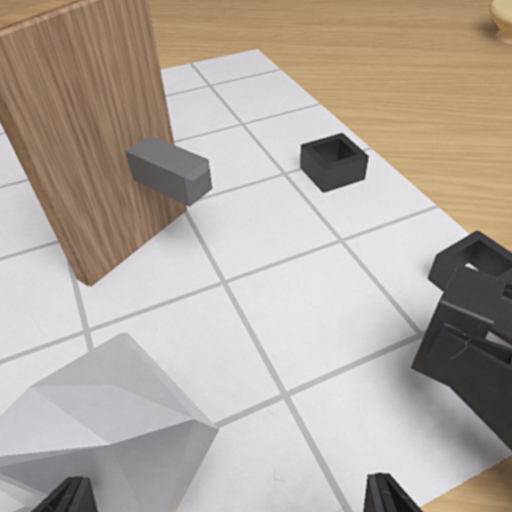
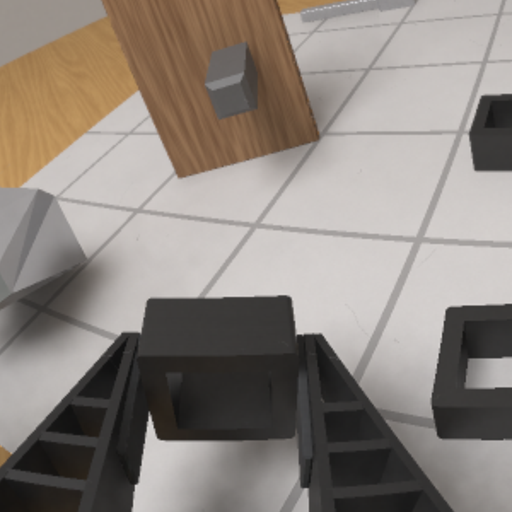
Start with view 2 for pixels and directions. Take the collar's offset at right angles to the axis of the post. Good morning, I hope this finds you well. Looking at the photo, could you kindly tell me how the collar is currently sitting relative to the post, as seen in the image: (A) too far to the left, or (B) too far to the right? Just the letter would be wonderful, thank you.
B
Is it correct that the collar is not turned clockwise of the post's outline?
No
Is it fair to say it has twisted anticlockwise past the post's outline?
No
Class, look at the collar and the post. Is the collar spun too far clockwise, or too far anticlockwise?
clockwise
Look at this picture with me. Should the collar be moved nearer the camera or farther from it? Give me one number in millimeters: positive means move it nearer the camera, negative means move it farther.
+9.3 mm
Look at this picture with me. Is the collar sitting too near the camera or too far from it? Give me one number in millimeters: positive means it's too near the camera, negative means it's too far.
-9.3 mm
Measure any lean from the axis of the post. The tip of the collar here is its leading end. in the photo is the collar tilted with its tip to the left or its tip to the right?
left
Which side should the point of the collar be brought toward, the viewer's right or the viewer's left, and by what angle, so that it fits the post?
The viewer's right, 2.2°
